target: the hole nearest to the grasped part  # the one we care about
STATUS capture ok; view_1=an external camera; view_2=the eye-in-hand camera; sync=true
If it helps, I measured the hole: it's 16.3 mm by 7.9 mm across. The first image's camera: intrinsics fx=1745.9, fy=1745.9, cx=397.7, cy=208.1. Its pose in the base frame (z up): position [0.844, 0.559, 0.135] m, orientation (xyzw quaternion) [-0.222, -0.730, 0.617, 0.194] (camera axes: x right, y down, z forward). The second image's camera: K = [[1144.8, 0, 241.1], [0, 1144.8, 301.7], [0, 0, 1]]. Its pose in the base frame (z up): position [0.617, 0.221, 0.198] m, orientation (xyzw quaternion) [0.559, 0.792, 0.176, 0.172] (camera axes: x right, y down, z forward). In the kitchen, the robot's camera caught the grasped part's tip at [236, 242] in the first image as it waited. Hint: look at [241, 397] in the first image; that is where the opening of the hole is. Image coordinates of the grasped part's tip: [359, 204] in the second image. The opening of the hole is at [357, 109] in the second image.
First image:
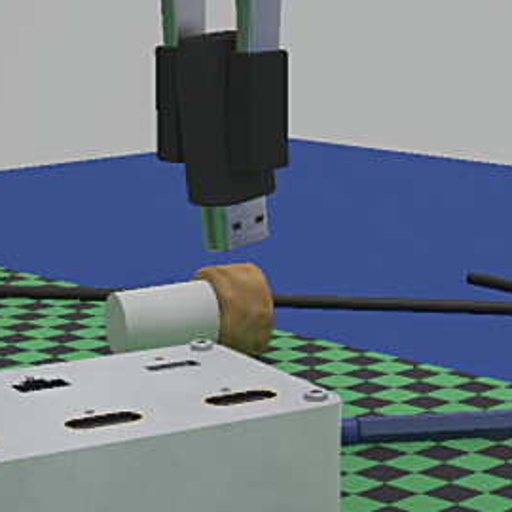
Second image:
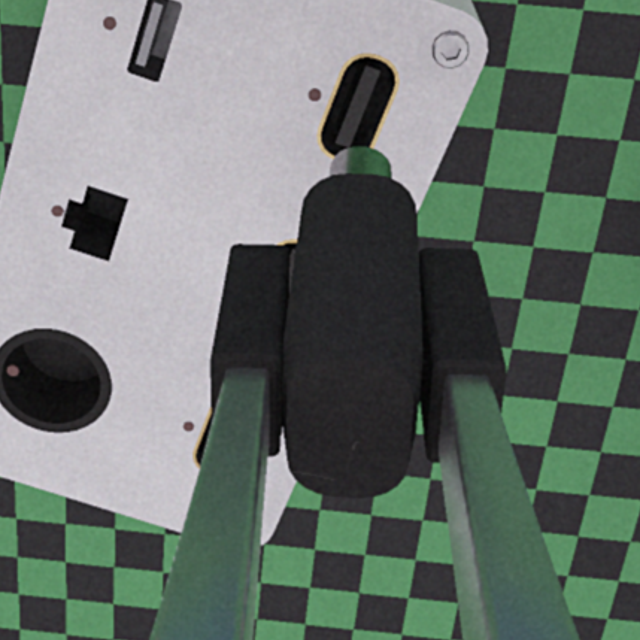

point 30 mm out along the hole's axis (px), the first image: [240, 259]
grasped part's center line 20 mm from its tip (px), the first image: [227, 148]
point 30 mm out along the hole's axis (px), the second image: [360, 186]
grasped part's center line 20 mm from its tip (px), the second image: [355, 292]
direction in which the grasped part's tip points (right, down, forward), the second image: [0.11, -0.55, 0.83]
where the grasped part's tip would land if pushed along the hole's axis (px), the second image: [355, 114]
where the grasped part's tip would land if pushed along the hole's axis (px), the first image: [237, 398]
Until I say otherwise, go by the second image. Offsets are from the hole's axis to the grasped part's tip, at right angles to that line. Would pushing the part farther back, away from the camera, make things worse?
Yes
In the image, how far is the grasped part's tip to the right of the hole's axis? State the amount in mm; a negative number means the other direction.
-0.3
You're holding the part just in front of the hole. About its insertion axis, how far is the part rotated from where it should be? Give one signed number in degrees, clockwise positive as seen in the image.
-19°
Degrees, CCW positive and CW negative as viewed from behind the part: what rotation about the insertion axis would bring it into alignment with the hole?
-19°
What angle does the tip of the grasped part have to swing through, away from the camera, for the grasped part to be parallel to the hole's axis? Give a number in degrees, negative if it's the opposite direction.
5
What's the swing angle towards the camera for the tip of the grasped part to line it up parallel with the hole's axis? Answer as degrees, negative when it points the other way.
-5
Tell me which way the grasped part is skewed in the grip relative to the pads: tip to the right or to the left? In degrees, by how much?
2° right
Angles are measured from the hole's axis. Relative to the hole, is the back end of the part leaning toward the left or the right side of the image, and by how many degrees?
Toward the left side, 2 degrees
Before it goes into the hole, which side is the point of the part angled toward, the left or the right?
It's angled toward the right.
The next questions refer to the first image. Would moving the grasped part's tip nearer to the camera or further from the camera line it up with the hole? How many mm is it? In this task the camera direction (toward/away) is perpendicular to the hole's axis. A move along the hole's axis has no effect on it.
0.5 mm further
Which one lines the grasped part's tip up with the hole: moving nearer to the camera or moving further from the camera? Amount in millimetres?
0.5 mm further
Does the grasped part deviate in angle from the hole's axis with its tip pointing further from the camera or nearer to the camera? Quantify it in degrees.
3° further
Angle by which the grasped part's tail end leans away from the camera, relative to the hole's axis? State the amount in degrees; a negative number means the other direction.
-3
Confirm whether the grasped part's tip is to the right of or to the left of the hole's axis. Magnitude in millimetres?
0.7 mm left
